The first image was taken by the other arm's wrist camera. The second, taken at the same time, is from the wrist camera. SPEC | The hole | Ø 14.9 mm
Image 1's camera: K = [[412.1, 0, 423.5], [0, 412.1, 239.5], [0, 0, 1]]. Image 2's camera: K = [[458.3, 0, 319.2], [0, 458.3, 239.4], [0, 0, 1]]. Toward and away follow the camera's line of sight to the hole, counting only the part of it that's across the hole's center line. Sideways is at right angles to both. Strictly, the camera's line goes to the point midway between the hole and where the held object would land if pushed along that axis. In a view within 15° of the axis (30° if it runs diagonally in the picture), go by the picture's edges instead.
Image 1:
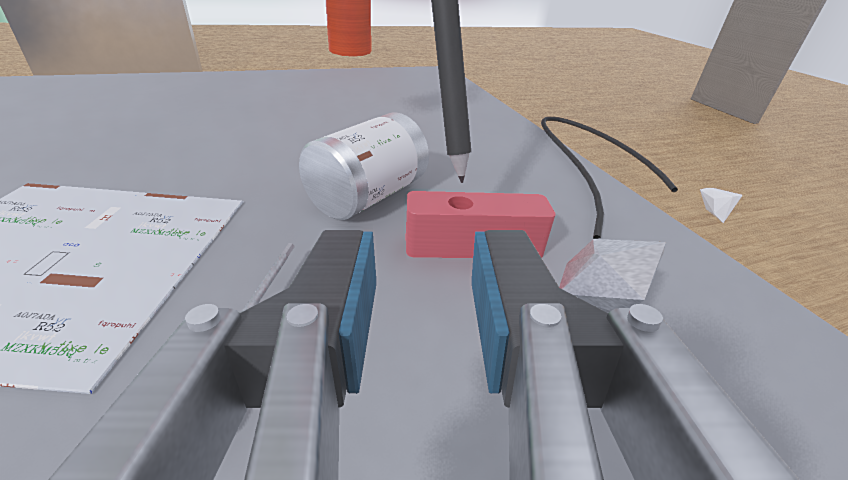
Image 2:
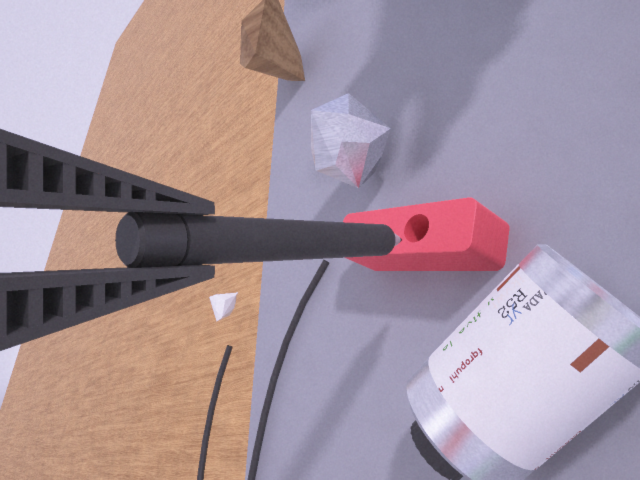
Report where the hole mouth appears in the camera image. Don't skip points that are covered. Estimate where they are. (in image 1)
(460, 202)
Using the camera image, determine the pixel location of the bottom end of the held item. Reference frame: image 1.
(462, 182)
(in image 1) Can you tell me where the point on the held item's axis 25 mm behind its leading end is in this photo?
(458, 139)
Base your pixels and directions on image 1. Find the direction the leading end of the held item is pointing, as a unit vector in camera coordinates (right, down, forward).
[0.12, 0.95, 0.30]
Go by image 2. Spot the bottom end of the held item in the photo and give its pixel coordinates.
(401, 239)
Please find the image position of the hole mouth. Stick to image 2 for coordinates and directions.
(416, 228)
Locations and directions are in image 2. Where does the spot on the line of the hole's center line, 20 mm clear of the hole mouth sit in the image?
(390, 213)
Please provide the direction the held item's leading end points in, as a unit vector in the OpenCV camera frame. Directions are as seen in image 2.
[0.64, 0.00, 0.77]
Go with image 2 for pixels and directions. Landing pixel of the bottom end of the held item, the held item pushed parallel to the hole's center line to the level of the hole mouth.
(411, 245)
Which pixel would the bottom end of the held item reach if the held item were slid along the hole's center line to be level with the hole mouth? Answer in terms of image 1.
(460, 195)
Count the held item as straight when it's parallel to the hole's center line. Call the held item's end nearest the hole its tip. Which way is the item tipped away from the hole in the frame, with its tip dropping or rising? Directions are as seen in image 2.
rising
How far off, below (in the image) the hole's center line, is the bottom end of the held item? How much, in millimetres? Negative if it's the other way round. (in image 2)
8.6
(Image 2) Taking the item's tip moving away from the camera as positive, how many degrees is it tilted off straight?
17°
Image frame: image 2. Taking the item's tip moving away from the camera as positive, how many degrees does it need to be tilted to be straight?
-17°
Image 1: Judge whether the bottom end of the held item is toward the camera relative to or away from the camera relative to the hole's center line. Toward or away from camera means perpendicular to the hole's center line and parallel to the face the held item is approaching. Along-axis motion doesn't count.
away
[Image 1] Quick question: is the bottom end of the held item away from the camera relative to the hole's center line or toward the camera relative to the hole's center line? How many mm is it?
away, 9.0 mm
